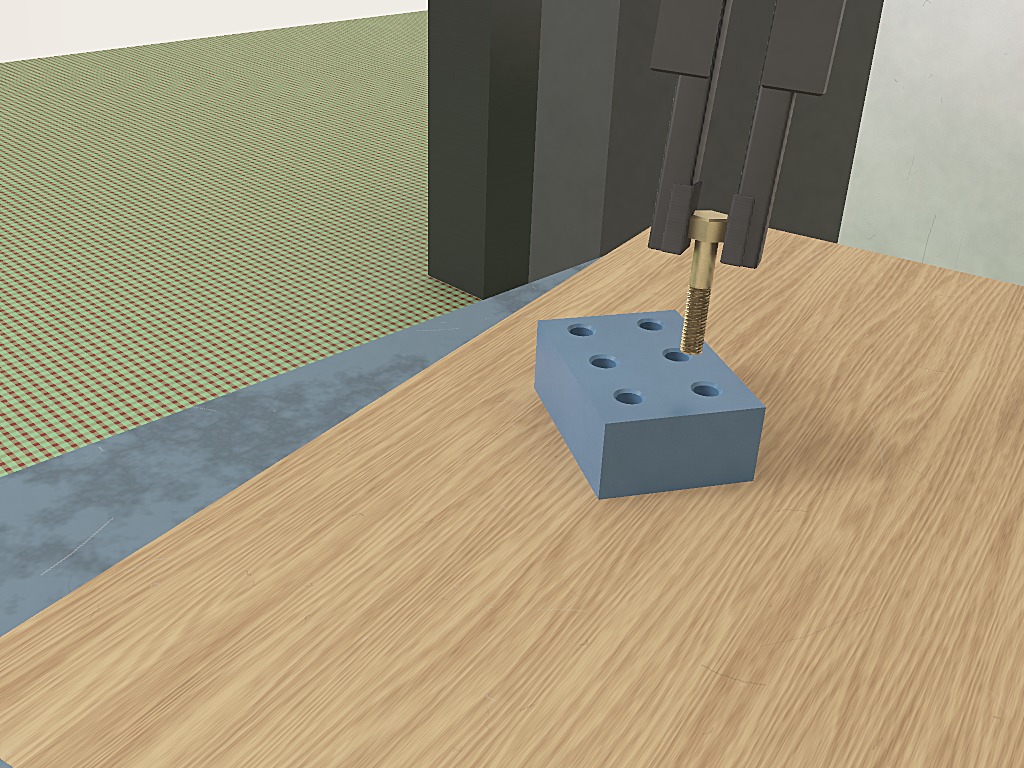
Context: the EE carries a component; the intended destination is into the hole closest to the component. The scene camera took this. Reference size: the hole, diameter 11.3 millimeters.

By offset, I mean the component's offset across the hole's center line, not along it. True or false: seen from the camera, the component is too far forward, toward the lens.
False
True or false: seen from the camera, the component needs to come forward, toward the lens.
True
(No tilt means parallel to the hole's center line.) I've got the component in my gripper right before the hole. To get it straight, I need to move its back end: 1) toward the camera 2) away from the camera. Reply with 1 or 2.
1
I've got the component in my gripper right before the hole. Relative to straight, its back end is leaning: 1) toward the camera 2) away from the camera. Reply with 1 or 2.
2
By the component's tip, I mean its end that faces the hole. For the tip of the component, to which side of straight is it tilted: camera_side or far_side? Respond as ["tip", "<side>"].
["tip", "camera_side"]
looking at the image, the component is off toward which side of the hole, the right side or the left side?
the left side
